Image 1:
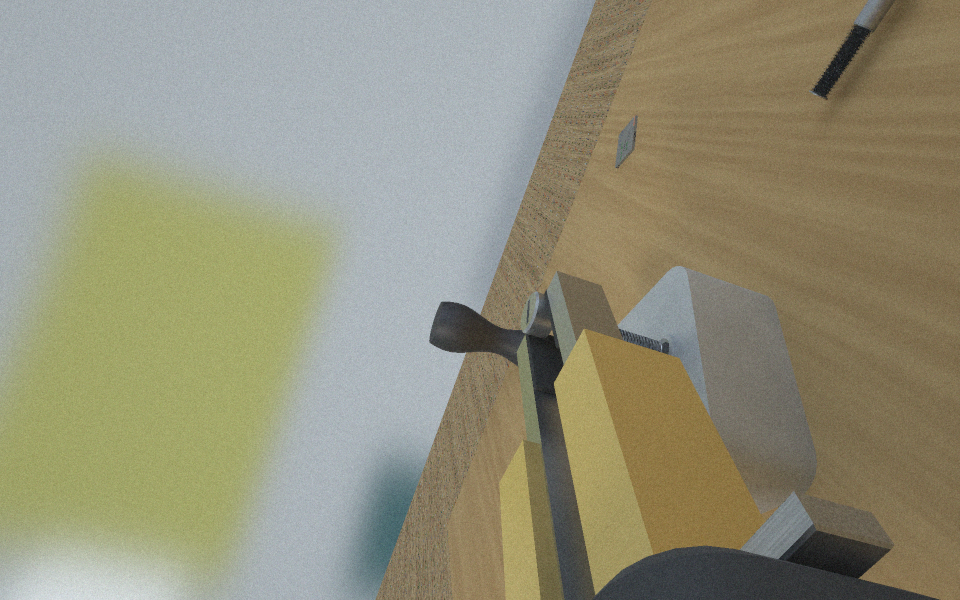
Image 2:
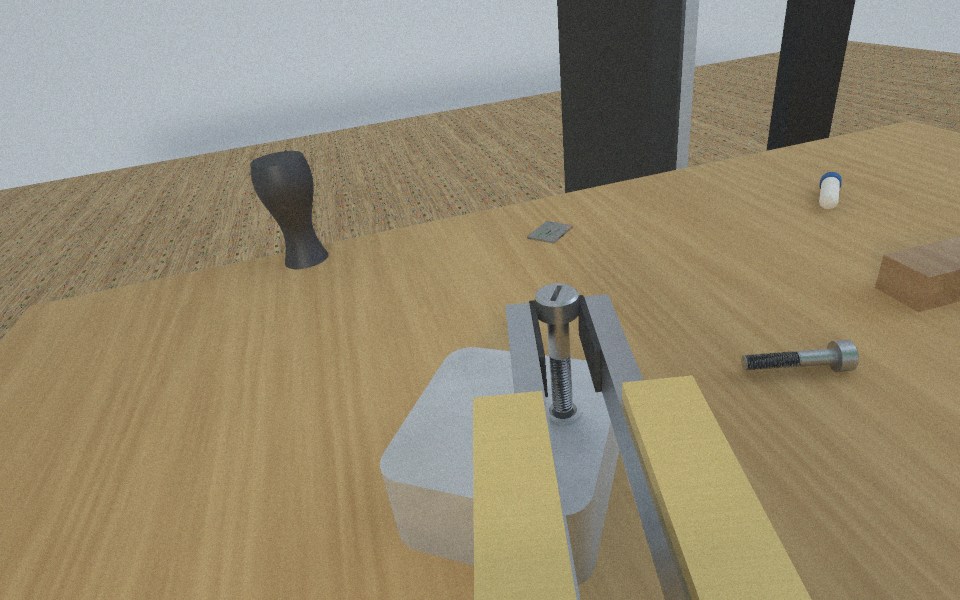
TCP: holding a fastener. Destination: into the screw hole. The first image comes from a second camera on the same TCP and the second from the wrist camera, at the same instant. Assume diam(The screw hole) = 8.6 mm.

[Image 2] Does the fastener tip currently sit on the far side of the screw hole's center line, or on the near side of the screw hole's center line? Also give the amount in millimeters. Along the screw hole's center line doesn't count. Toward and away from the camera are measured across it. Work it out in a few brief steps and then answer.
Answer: Image 2: tip at (562, 406), screw hole at (562, 409)
Image 1: tip at (656, 351), screw hole at (660, 352)
Let g be the gap along the axis, d the offset away from image 2's camera, and s the offset to the right in image 2
s ≈ 0.0 mm
In image 2 it looks 1.1 mm out along the axis: 0.74 g + 0.67 d = 1.1
In image 1 it looks 0.1 mm across the axis (down is positive): -0.56 d - 0.83 s = 0.1
Solving: g = 1.6 mm, d = -0.2 mm
So: near side, 0.2 mm
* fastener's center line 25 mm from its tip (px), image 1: (595, 332)
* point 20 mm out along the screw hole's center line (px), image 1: (612, 337)
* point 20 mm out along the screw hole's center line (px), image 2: (560, 368)
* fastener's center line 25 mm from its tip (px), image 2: (559, 354)
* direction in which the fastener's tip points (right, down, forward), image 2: [0.11, 0.85, 0.51]
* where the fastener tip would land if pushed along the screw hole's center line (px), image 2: (562, 409)
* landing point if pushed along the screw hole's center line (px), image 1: (660, 352)
